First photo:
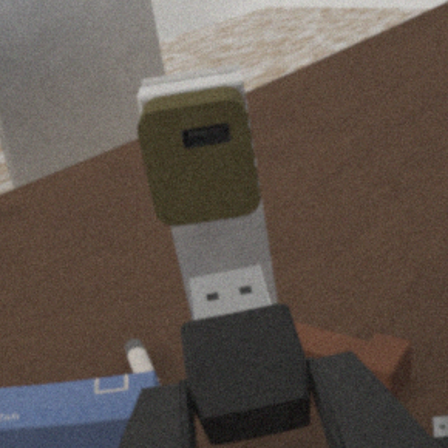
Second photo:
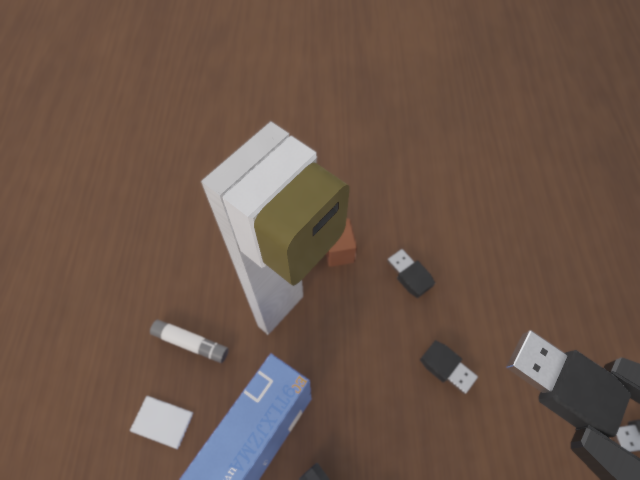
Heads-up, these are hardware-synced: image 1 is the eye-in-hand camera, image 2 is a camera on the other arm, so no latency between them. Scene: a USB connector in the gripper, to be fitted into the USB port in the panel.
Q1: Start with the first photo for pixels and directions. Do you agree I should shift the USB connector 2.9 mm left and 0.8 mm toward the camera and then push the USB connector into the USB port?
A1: Not yet. Swing the USB connector's tail end 6° left and 7° toward the camera, pivoting on its tip. Then make that move, and slide it straight in.
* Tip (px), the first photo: (225, 280)
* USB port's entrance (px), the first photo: (206, 135)
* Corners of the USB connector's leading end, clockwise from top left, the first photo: (188, 277), (259, 263), (262, 282), (192, 296)
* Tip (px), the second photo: (518, 348)
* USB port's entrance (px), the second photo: (325, 219)
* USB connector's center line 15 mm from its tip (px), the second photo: (565, 381)
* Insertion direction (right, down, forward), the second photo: [-0.77, -0.57, 0.30]
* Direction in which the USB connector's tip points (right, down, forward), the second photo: [-0.81, -0.57, 0.15]
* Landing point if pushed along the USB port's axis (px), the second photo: (331, 215)
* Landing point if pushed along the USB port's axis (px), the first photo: (216, 138)
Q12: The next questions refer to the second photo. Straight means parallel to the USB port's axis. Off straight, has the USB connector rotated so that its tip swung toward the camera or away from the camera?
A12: Toward the camera
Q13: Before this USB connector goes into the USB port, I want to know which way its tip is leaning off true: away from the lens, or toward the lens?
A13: Toward the lens
